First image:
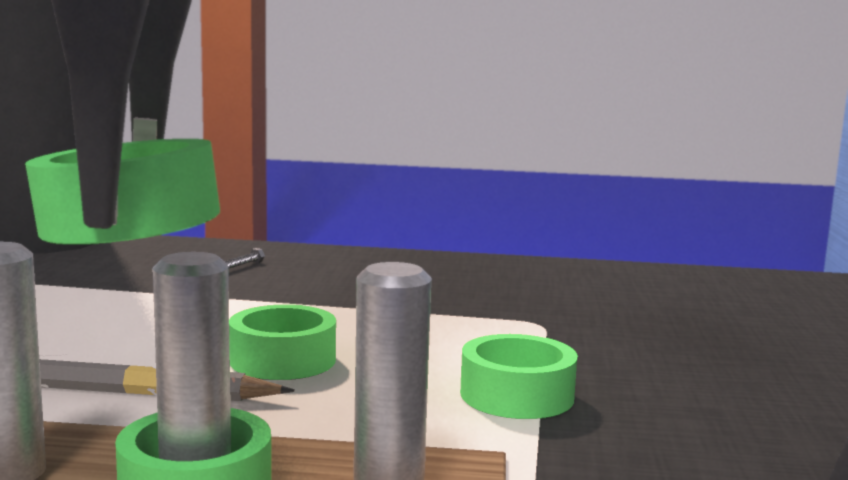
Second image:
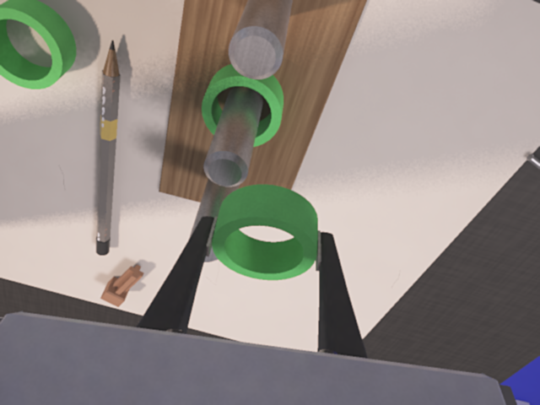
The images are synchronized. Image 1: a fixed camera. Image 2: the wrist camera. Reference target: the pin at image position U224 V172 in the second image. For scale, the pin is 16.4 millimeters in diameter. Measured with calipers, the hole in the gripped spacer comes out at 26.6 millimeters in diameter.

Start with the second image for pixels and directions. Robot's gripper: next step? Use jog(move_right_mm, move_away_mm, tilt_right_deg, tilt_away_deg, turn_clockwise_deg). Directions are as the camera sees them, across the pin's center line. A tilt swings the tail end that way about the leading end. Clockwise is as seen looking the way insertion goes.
jog(-18.6, -6.9, 0, -7, 0)
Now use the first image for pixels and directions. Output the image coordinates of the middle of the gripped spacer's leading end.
[131, 222]
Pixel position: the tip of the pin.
[190, 258]
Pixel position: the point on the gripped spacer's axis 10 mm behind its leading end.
[124, 173]
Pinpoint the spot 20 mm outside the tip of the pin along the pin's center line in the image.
[188, 169]
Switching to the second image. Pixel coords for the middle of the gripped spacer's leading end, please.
[268, 218]
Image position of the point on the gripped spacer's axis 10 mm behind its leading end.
[265, 241]
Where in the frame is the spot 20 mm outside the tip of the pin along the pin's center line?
[214, 209]
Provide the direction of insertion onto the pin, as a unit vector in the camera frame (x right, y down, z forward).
[0.09, -0.64, 0.76]
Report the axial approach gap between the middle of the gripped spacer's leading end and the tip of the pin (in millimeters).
11.7 mm
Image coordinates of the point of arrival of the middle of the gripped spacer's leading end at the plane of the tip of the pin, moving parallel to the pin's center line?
[271, 197]
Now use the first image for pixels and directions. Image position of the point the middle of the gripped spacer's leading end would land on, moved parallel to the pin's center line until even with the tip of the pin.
[133, 279]
